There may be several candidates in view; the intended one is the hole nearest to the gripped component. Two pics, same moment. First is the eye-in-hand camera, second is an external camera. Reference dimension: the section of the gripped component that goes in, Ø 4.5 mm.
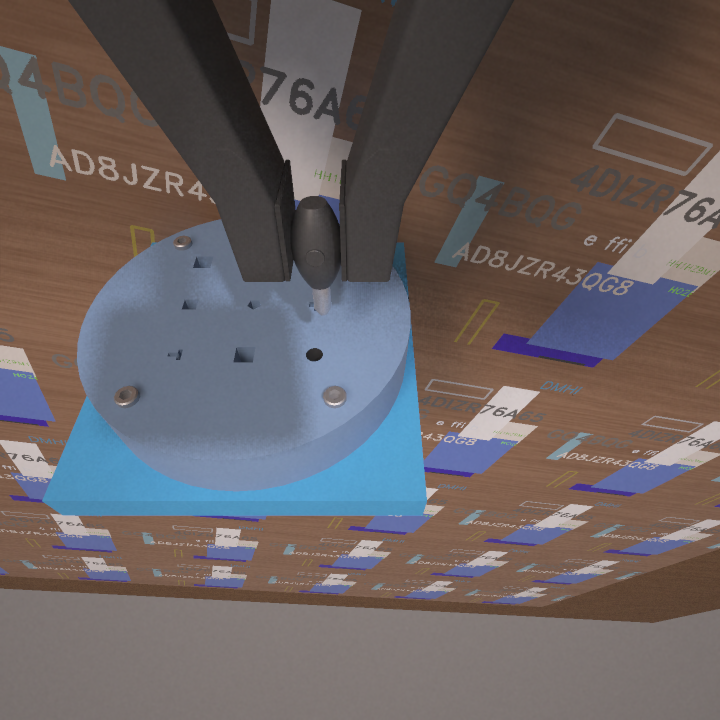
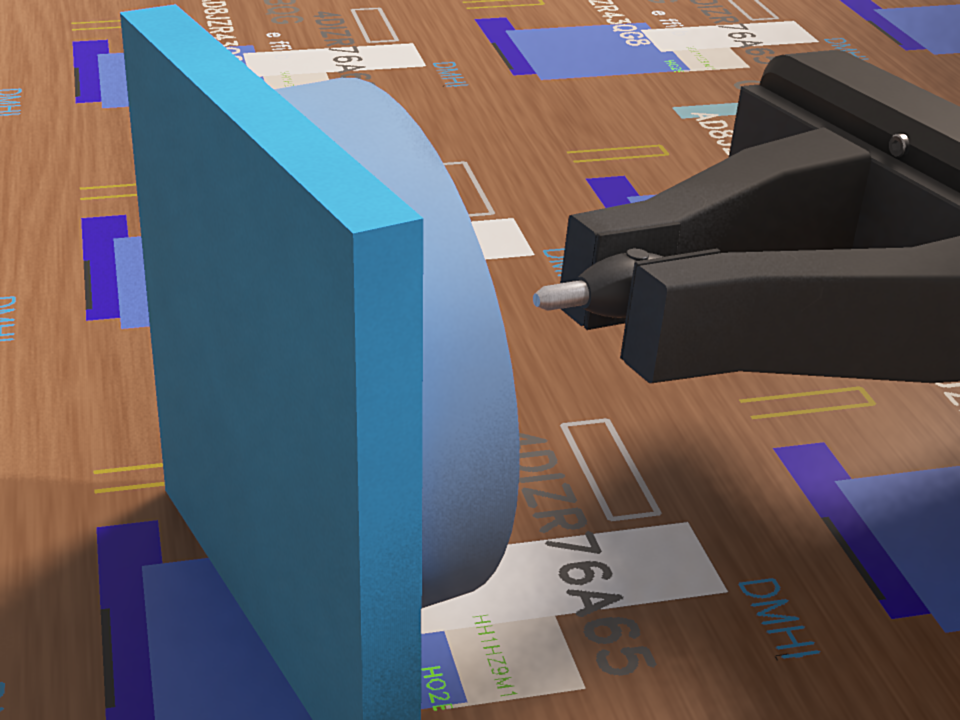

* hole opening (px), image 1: (314, 354)
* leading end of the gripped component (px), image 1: (323, 312)
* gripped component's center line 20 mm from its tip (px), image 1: (317, 247)
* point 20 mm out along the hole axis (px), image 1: (308, 306)
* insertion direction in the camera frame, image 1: [0.00, 0.61, 0.79]
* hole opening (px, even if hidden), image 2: (441, 310)
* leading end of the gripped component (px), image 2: (536, 300)
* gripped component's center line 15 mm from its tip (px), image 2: (605, 288)
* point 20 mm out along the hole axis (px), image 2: (538, 286)
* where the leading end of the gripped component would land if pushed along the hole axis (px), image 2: (450, 321)
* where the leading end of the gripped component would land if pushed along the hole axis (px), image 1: (327, 353)
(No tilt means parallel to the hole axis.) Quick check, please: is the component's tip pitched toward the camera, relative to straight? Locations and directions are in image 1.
Yes
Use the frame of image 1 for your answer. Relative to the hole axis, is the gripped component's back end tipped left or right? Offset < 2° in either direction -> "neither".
neither
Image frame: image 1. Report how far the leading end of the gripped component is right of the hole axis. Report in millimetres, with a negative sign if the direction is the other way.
3.7
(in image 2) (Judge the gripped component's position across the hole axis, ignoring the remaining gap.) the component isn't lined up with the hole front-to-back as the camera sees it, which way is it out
forward, toward the camera
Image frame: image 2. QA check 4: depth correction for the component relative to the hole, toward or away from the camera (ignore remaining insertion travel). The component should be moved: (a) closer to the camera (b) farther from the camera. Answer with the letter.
b
